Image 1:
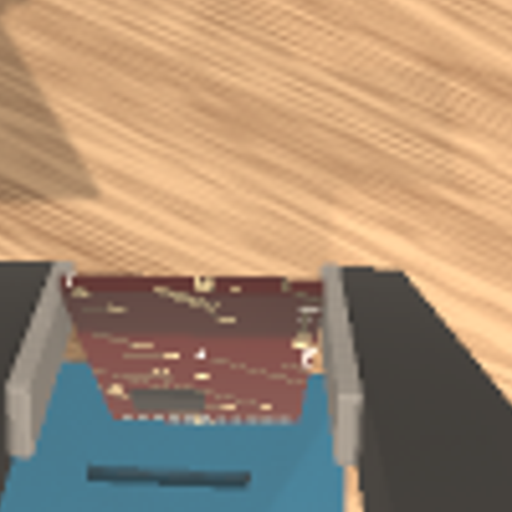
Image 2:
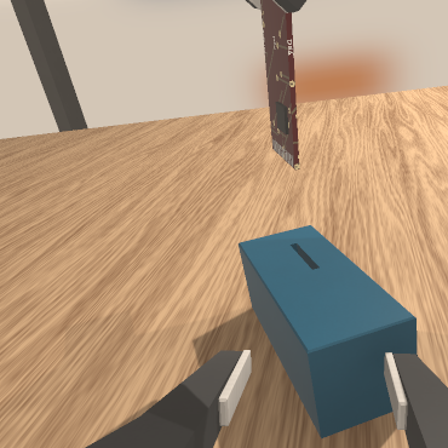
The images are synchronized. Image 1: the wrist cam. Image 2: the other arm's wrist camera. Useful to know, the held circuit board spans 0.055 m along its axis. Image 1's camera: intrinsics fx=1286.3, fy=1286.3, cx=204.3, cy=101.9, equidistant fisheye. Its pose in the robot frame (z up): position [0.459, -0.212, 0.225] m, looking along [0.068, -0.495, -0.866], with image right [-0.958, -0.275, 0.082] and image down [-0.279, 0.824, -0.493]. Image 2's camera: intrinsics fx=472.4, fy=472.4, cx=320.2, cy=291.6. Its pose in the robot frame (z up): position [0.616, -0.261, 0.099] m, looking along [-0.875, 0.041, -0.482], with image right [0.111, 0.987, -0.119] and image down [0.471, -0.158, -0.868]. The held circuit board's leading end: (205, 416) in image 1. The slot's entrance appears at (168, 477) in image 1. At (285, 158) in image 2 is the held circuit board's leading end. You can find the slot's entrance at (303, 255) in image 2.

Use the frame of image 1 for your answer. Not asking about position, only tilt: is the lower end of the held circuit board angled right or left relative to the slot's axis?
Right
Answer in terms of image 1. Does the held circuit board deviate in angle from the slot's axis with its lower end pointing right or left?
Right
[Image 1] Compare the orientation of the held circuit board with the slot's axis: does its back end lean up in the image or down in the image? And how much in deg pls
Down, 3.2 deg
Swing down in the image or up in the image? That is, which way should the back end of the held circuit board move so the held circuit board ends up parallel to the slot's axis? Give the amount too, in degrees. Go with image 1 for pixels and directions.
Up, 3.2 deg
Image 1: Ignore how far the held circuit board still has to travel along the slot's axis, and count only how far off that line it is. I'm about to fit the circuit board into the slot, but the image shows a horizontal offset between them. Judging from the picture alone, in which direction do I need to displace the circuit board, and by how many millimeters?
Left, 2.9 mm.
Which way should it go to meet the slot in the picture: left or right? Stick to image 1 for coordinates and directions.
Left
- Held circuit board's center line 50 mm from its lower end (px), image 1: (193, 300)
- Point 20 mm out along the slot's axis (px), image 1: (176, 445)
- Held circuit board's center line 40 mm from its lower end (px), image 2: (275, 17)
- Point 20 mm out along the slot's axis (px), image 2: (295, 201)
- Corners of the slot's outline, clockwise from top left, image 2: (289, 244), (296, 243), (319, 267), (312, 269)
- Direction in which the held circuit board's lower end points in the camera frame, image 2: [0.03, 0.83, 0.55]
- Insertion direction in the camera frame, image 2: [0.12, 0.87, 0.48]
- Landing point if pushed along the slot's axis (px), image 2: (299, 253)
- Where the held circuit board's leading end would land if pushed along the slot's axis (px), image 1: (187, 474)
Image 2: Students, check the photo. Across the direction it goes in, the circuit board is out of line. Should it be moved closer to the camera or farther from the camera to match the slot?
Closer
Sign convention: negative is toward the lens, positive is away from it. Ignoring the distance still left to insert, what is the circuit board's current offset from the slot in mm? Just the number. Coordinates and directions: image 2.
2.7
